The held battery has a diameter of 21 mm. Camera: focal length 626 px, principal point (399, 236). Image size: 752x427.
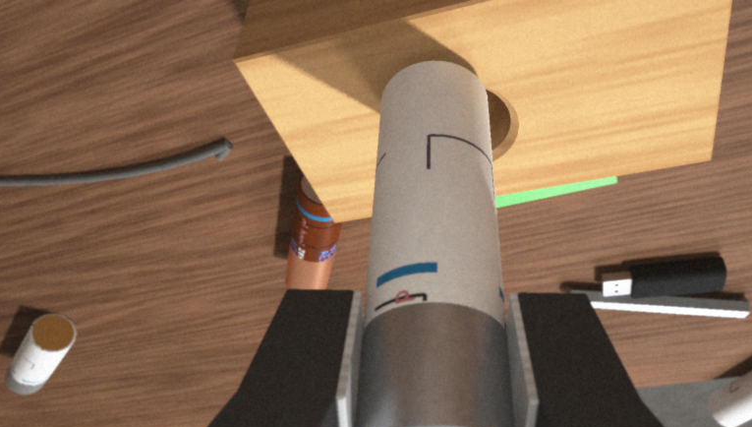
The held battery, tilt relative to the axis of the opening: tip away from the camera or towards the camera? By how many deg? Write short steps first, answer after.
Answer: Tip at (434, 104)
50 mm back along its center line: (434, 323)
If it were straight, that would be at (434, 329)
The difference has a component of 5.2 px towards the camera
At about 3.23 px/mm, that's 5.2 / 3.23 = 1.6 mm
Its back end leans asin(1.6 / 50) = 2° that way, so its tip points away from the camera
Final answer: 2 deg away
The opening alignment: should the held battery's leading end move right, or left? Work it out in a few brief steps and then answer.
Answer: Tip at (434, 104), opening at (459, 130)
Gap along the axis ≈ 2.5 mm
Pushed straight in, it lands at (434, 95)
Its miss has a component of 24.2 px left
Scale that way ≈ 4.86 px/mm
Offset = 24.2 / 4.86 = 5.0 mm
Final answer: right
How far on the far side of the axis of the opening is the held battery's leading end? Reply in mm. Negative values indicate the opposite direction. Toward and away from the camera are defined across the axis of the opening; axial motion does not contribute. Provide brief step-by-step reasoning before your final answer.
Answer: Tip at (434, 104), opening at (459, 130)
Gap along the axis ≈ 2.5 mm
Pushed straight in, it lands at (434, 95)
Its miss has a component of 35.6 px towards the camera
Scale that way ≈ 3.66 px/mm
Offset = 35.6 / 3.66 = 9.7 mm
Final answer: -9.7
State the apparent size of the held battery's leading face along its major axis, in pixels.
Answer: 106
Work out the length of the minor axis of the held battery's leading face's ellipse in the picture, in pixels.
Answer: 83
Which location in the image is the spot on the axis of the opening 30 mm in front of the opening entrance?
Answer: (463, 245)
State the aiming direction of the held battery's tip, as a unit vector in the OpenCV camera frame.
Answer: [0.03, -0.78, 0.62]
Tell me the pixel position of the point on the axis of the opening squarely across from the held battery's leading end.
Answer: (459, 138)
